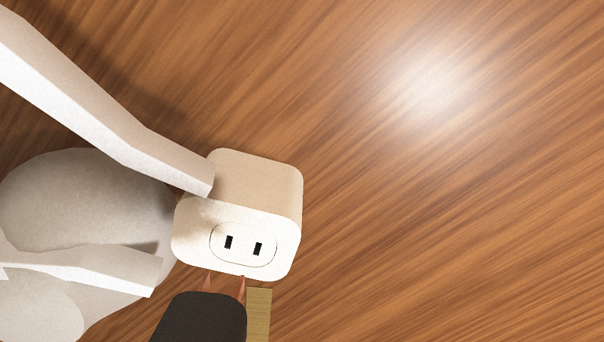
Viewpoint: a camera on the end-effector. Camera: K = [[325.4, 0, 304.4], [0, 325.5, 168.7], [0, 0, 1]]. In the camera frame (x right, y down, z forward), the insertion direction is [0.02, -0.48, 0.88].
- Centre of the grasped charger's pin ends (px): [225, 279]
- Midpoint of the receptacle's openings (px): [243, 245]
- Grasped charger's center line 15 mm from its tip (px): [213, 311]
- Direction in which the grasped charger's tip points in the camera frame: [0.04, -0.39, 0.92]
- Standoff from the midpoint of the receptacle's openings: 22.5 mm
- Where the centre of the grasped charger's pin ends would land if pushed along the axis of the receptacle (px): [237, 238]
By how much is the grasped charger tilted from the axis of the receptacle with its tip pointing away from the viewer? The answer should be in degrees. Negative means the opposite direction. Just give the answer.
5
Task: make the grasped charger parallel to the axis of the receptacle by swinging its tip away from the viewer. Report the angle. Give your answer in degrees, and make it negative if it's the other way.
-5
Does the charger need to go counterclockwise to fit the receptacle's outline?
No
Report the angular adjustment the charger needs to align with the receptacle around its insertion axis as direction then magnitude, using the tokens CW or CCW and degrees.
CW 11
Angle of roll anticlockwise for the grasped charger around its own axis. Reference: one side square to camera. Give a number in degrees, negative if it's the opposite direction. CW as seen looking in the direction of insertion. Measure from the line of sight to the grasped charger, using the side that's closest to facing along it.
16
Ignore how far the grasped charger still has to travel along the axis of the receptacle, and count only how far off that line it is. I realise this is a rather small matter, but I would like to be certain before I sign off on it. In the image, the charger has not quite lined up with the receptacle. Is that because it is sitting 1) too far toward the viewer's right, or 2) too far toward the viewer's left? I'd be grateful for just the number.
2
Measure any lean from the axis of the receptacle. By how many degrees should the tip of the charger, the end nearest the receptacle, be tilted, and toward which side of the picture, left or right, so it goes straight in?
3° to the left
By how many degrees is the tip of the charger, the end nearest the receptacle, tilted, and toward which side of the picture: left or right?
3° to the right
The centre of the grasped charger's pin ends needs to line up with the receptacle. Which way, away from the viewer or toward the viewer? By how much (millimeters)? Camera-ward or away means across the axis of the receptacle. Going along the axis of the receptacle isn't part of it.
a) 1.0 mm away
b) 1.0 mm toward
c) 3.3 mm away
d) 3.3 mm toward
c
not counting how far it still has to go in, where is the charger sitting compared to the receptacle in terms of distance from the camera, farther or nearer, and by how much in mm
nearer, 3.3 mm
